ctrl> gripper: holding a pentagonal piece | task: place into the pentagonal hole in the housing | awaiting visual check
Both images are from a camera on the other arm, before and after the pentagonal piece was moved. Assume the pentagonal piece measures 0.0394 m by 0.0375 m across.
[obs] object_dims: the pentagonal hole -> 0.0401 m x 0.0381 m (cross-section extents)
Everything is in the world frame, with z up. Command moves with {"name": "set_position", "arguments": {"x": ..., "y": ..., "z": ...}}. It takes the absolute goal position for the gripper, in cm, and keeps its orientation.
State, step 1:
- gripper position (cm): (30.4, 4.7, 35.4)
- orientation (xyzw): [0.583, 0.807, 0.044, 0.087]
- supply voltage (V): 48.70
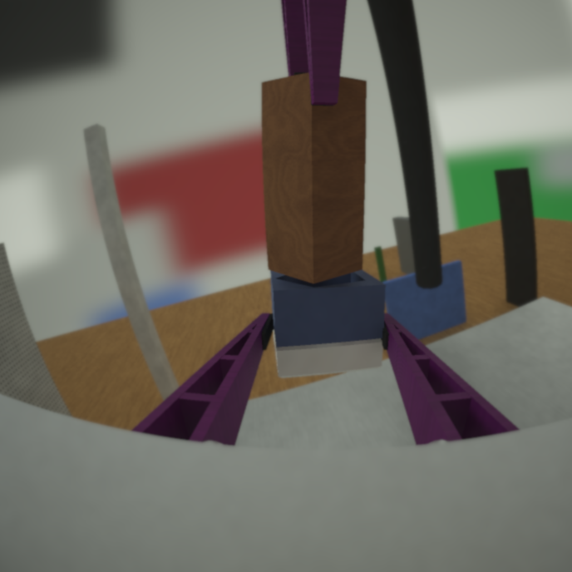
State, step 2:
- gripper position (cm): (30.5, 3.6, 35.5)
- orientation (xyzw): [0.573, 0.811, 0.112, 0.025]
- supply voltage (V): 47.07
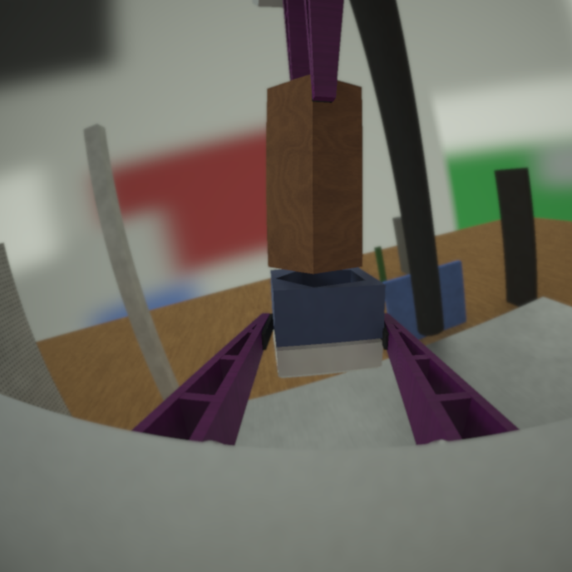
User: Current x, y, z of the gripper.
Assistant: (30.5, 3.6, 35.5)
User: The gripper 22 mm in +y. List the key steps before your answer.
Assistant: Now at (30.5, 3.6, 35.5)
Move by (0.0, 2.2, 0.0)
x: 30.5 + 0.0 = 30.5
y: 3.6 + 2.2 = 5.8
z: 35.5 + 0.0 = 35.5
Answer: {"name": "set_position", "arguments": {"x": 30.5, "y": 5.8, "z": 35.5}}
